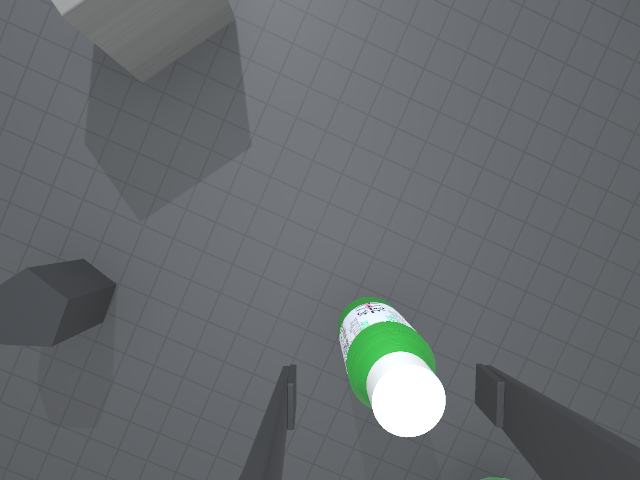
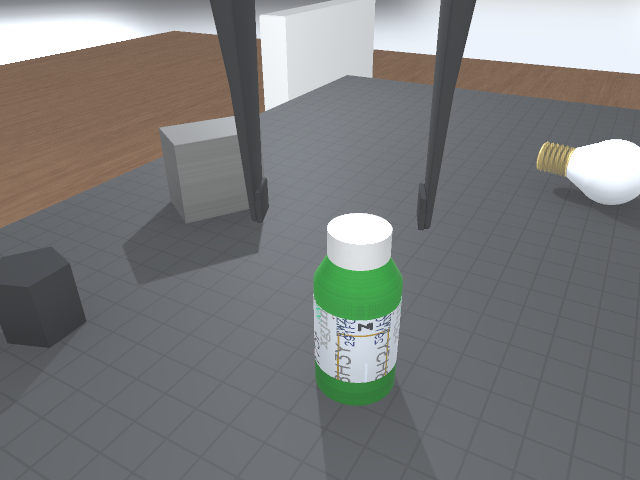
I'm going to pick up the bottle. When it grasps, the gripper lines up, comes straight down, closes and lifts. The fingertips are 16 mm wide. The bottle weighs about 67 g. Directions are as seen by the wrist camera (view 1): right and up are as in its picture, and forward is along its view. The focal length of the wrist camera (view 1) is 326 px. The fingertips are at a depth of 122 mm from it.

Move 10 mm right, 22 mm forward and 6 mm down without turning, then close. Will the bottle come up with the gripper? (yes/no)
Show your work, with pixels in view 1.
Open fingertips: (321, 375) and (472, 374)
Their height above the table: 65 mm
Way in: clear.
The fingers overlap it by 21 mm from their tips.
Width at the pads: 33 mm
Once gripped, the pads press on it about 30° from head-on.
Weight: about 67 g
Center of mass: (382, 351), 0 mm horizontally from the middle of where it's gripped
The pads can hold that.
Answer: yes

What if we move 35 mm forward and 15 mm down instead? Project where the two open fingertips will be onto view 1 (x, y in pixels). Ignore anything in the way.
(301, 383) and (440, 382)

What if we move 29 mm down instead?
(296, 462) and (474, 460)

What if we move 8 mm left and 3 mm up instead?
(273, 375) and (452, 374)

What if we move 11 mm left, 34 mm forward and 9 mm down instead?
(279, 371) and (418, 370)
